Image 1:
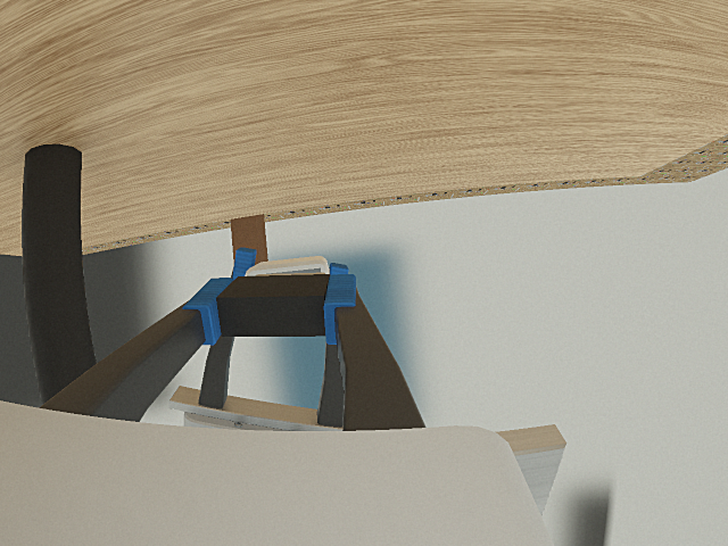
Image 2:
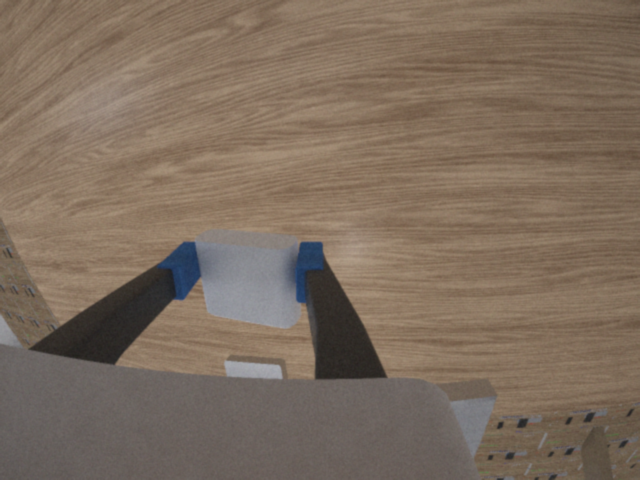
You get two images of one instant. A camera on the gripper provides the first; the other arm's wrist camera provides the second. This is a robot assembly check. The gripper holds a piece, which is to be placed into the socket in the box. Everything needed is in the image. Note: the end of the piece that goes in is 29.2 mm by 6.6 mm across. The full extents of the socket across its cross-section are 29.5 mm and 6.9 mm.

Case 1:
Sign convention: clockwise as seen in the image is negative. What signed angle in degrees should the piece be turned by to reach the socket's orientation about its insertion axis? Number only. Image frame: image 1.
3
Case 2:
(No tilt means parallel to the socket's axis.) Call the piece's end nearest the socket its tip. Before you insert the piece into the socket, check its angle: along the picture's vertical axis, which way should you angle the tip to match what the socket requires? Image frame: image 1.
Down
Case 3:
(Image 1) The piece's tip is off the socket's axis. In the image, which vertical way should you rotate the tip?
Down
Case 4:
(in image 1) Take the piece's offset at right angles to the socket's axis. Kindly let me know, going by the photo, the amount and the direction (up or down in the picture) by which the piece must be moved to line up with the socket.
Down, 2.1 mm
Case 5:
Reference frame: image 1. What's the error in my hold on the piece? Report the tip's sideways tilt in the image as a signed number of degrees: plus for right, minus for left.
6°
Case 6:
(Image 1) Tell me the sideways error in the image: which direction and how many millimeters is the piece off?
Right, 2.0 mm
